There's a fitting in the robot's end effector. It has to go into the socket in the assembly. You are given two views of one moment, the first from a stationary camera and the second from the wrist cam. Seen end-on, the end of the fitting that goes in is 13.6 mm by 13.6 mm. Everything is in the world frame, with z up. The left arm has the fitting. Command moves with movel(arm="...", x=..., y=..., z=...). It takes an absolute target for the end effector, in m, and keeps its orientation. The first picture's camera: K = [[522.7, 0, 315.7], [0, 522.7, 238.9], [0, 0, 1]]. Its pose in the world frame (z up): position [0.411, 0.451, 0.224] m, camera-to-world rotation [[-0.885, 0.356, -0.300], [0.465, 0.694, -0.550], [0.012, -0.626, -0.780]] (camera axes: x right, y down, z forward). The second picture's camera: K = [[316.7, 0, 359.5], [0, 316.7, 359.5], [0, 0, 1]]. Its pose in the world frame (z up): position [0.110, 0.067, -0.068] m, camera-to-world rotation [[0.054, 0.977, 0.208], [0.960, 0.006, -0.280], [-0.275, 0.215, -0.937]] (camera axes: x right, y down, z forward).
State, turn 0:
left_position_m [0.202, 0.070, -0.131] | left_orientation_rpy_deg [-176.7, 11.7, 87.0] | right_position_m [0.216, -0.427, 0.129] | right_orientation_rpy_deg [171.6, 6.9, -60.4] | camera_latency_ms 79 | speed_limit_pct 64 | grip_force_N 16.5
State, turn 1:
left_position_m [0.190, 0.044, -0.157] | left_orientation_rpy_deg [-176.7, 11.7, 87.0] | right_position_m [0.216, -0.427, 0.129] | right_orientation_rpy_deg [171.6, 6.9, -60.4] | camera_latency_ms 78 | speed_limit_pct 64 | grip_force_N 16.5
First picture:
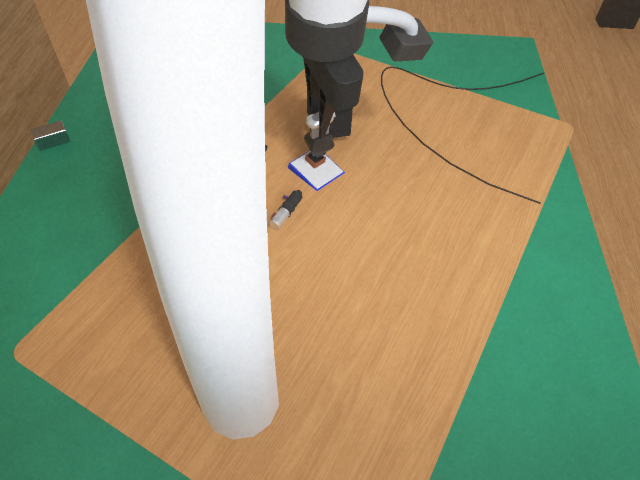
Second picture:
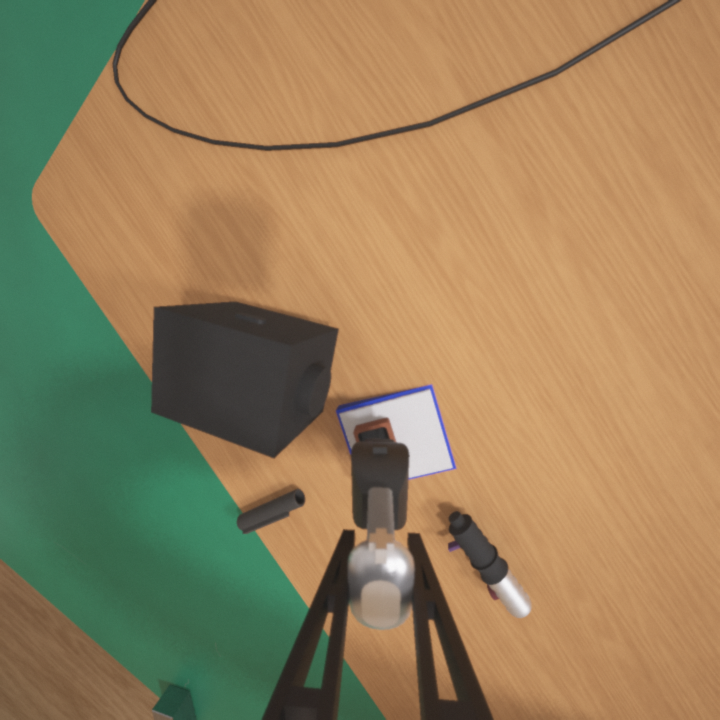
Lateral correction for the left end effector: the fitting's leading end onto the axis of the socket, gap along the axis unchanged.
movel(arm="left", x=0.192, y=0.042, z=-0.157)
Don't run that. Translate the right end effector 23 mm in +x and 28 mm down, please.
movel(arm="right", x=0.239, y=-0.427, z=0.101)
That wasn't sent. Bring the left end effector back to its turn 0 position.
movel(arm="left", x=0.202, y=0.070, z=-0.131)
